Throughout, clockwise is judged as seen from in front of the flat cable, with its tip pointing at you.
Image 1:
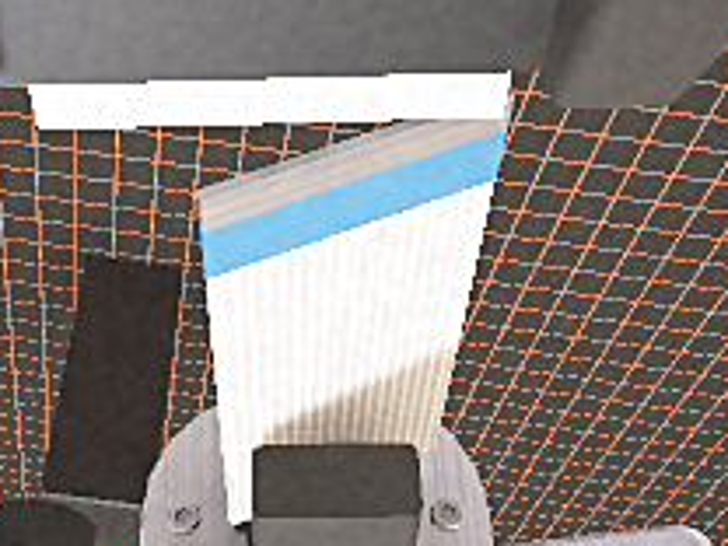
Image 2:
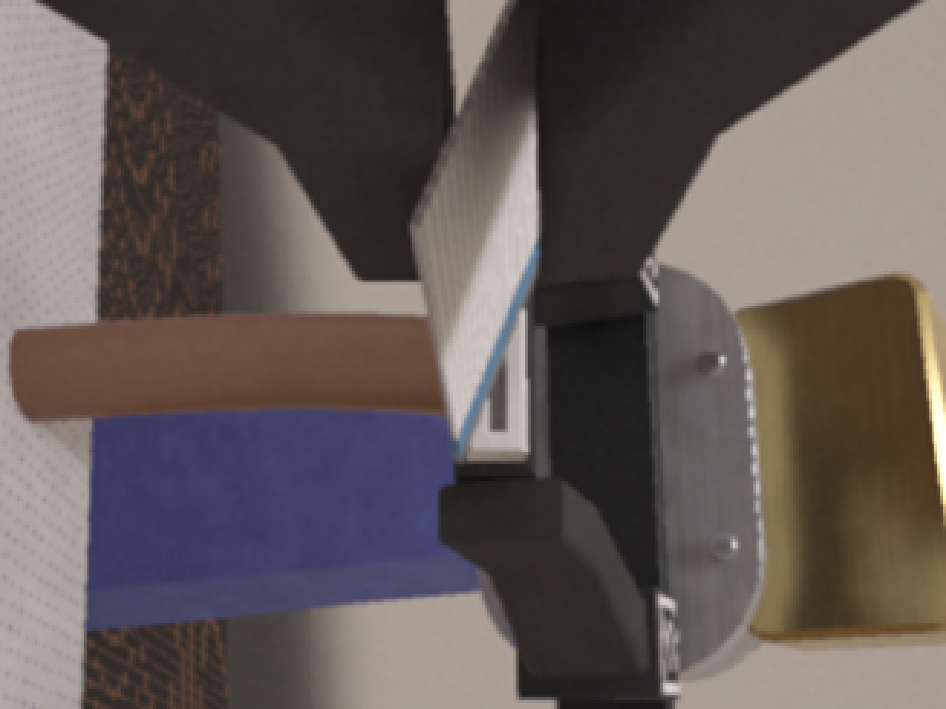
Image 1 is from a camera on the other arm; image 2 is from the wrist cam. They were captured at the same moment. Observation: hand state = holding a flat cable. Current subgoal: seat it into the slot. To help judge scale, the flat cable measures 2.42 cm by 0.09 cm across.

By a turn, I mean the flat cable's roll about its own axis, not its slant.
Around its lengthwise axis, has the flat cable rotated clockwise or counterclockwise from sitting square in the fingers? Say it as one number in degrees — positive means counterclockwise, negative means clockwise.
21
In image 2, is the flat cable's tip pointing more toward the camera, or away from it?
Away
